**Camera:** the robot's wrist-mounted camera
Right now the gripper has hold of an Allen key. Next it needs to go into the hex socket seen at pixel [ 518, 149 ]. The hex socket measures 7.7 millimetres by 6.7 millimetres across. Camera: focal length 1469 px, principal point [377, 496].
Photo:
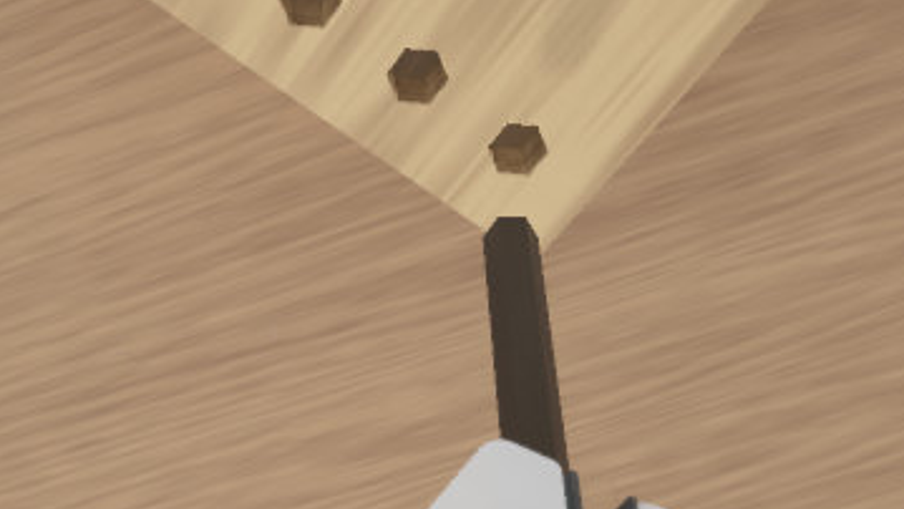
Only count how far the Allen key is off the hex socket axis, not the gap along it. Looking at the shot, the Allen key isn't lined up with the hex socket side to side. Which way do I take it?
Right
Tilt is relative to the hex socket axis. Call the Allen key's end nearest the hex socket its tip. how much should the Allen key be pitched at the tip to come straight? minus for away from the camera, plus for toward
-6.1°
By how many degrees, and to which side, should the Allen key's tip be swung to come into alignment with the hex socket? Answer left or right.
5.6 degrees, left
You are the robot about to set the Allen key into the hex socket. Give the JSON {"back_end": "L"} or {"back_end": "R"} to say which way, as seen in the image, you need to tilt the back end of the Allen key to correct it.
{"back_end": "R"}
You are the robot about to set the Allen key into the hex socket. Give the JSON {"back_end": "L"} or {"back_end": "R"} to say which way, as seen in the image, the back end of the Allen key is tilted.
{"back_end": "L"}
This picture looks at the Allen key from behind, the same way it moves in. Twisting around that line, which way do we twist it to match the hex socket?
Clockwise.
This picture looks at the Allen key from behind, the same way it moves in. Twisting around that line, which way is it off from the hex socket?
Counterclockwise.
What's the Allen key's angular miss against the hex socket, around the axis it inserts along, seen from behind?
7.7 degrees counterclockwise
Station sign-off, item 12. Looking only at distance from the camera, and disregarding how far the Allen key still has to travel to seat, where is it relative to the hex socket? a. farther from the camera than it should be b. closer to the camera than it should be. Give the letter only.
a
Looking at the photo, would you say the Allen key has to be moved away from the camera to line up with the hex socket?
No
